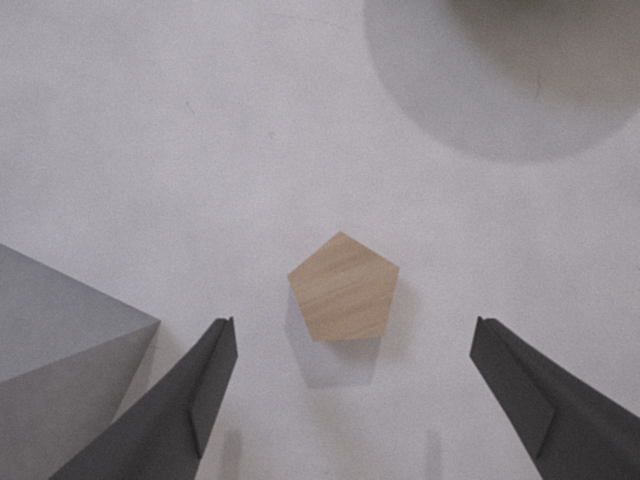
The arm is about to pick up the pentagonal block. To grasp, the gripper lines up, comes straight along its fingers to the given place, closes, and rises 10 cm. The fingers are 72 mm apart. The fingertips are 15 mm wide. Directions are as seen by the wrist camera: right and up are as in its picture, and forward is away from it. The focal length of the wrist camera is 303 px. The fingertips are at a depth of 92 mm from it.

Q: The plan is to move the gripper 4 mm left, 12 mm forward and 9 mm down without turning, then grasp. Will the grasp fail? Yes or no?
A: Yes
